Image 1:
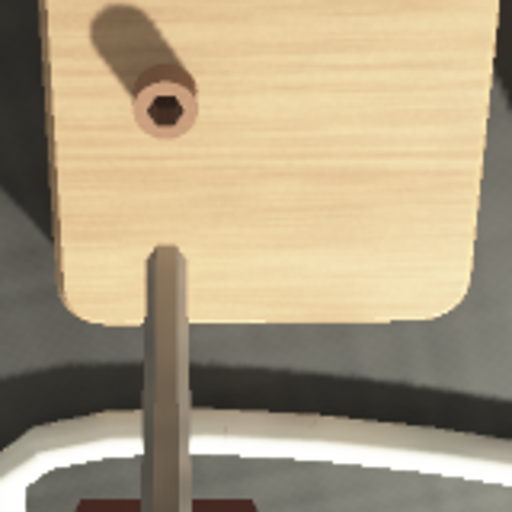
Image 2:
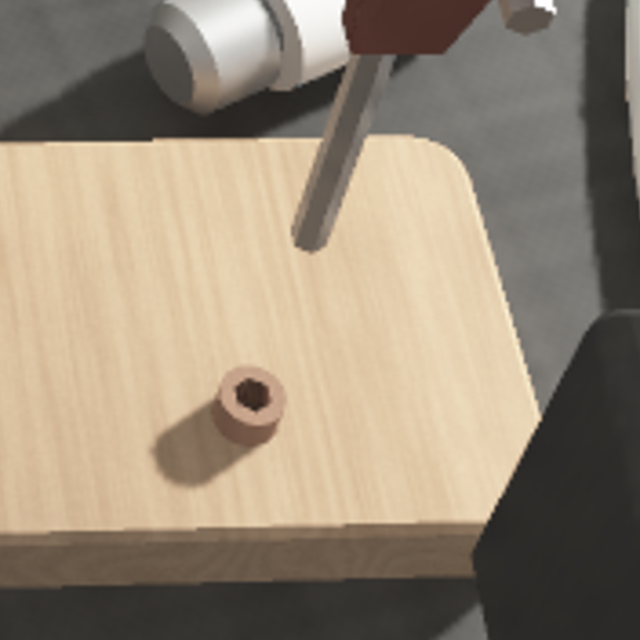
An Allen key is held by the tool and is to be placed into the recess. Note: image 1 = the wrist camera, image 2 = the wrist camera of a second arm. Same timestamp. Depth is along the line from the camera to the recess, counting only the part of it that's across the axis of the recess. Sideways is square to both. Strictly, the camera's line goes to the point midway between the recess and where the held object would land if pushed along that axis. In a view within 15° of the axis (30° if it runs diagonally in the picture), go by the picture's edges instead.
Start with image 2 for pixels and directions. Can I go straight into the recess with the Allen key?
Yes. It's lined up and straight, so slide it straight in.
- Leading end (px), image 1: [166, 259]
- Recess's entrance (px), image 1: [165, 111]
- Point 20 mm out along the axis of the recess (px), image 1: [165, 201]
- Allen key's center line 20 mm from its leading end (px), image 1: [166, 389]
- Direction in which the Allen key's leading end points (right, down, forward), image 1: [0.00, -0.50, 0.87]
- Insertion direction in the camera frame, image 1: [0.00, -0.50, 0.87]
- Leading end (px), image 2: [308, 239]
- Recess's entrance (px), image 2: [252, 394]
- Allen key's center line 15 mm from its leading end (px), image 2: [338, 153]
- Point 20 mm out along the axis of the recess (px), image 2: [287, 296]
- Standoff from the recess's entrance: 31 mm
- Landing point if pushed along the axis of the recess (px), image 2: [253, 394]
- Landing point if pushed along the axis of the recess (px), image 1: [166, 111]
